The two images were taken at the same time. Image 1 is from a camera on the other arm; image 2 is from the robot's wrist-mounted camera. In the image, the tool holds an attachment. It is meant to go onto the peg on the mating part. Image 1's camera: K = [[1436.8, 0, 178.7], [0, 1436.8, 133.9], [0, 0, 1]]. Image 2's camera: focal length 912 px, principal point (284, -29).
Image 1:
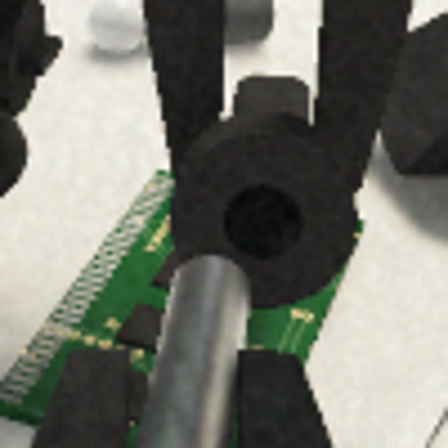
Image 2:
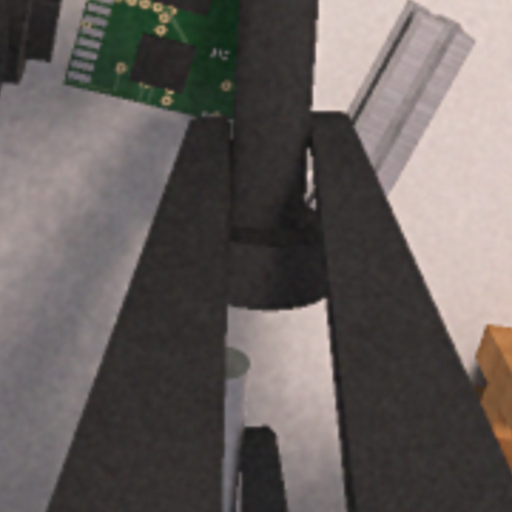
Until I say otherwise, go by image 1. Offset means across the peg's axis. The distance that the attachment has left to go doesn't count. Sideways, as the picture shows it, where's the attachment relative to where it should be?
Too far right
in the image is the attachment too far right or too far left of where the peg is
too far right
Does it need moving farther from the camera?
Yes.
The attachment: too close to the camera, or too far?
Too close
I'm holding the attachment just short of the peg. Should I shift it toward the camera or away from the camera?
I should shift it away from the camera.
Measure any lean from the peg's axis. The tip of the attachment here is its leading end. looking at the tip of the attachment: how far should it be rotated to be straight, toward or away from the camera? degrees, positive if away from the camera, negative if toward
+8°
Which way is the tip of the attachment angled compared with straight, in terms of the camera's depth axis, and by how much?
Toward the camera, 8°
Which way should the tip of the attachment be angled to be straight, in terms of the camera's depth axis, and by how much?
Away from the camera, 8°
